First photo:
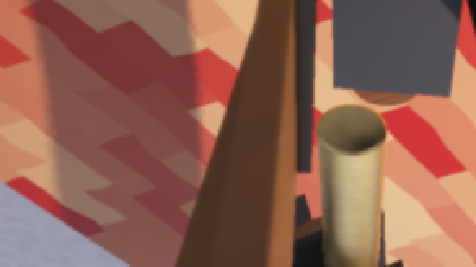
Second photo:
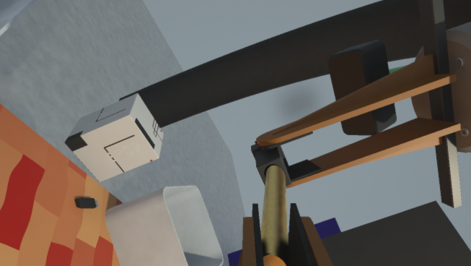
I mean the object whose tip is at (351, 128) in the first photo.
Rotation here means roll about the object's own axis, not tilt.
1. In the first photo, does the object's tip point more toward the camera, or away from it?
Toward

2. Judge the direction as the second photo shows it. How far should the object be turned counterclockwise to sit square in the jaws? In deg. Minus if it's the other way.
-21

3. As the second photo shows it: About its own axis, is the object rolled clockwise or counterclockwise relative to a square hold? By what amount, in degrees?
21° counterclockwise

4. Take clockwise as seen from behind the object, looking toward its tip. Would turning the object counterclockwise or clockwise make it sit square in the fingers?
Clockwise
